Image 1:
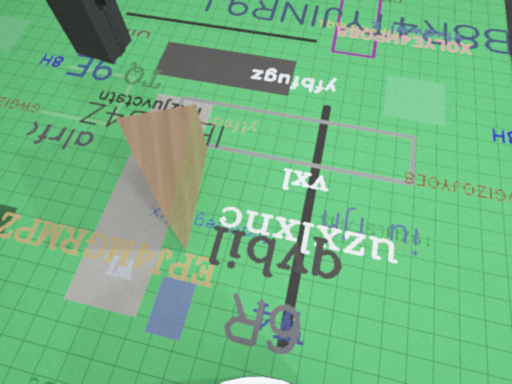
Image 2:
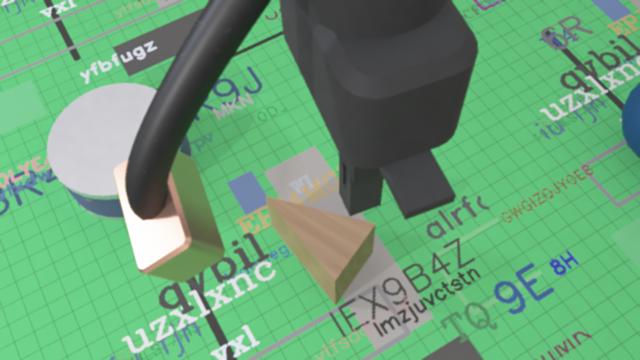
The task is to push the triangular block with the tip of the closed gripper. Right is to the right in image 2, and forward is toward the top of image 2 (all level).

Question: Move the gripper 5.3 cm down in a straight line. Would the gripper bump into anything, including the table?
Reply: Yes
